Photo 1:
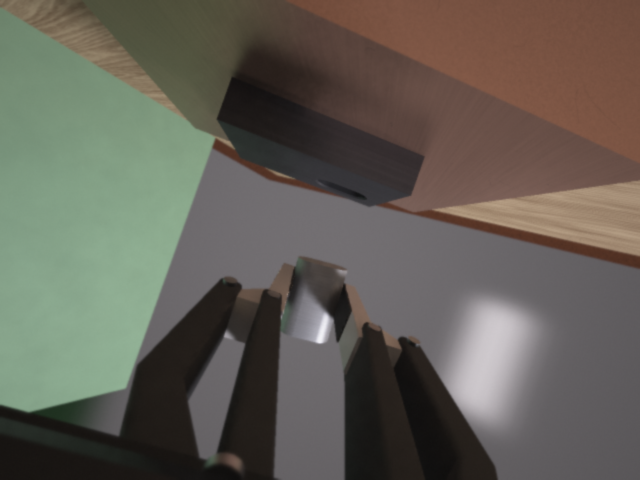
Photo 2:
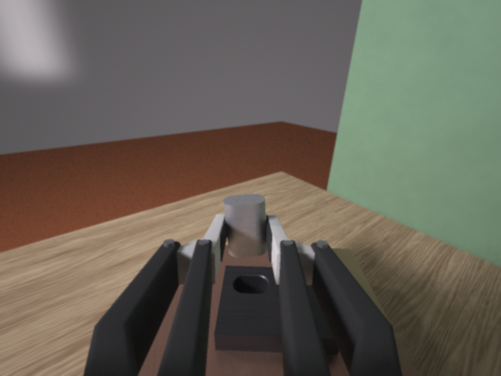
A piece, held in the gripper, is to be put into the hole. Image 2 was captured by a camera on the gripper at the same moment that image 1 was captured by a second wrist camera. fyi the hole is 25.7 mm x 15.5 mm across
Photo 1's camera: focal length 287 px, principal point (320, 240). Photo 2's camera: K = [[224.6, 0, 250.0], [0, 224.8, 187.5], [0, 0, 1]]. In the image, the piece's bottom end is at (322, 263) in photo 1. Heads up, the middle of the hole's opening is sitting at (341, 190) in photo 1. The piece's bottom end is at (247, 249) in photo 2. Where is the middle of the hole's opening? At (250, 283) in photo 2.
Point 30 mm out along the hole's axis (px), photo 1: (321, 246)
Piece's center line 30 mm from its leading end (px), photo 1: (306, 322)
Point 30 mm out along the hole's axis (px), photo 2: (251, 251)
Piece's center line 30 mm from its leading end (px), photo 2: (244, 207)
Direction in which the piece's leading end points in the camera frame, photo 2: [0.06, 0.93, 0.37]
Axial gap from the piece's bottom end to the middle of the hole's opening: 37 mm
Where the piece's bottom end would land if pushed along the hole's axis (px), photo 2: (247, 290)
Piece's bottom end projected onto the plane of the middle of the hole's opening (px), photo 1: (348, 190)
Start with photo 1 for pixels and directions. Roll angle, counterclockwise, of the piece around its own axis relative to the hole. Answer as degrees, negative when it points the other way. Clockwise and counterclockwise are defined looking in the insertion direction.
2
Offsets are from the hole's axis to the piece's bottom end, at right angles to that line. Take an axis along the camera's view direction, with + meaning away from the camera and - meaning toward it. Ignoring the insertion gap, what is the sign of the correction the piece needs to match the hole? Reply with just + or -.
+
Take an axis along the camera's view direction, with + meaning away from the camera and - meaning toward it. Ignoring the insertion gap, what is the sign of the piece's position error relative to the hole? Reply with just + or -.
-
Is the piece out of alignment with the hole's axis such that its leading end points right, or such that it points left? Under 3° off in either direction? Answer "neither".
Left
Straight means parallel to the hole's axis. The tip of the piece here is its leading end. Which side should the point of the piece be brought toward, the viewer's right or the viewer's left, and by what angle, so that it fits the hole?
The viewer's right, 4°
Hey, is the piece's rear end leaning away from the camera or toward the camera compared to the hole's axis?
Away
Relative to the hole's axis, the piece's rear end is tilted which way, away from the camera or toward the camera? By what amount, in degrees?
Away, 4°
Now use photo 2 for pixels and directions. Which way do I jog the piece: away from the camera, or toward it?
away
